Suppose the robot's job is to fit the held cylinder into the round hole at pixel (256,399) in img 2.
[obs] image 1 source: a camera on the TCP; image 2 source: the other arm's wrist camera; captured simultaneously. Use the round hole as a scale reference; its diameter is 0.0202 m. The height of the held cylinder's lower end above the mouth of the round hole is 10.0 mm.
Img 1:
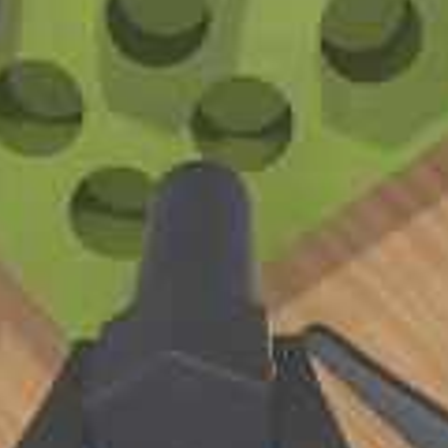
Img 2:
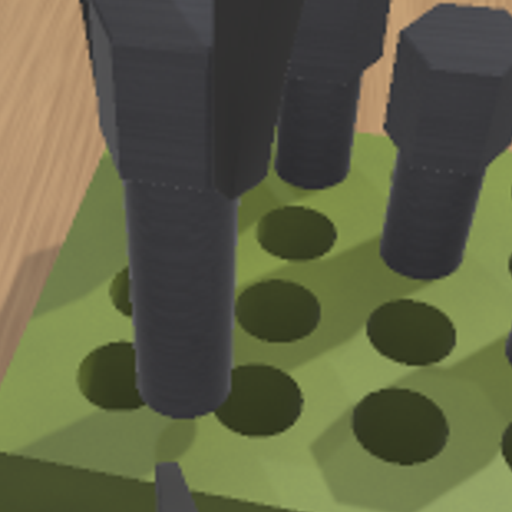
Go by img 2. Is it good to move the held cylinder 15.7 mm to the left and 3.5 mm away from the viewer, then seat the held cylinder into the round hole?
Not yet. That move goes the wrong way. Move the held cylinder 15.7 mm to the right and 3.5 mm away from the viewer. Then guide it straight in.
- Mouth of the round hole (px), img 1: (242, 125)
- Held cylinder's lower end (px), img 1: (200, 209)
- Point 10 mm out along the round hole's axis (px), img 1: (242, 140)
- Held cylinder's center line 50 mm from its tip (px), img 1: (191, 320)
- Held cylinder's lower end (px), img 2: (184, 381)
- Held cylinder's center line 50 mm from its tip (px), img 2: (181, 199)
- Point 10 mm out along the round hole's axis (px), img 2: (258, 370)
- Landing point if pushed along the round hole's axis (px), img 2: (184, 410)
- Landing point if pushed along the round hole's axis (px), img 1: (201, 191)
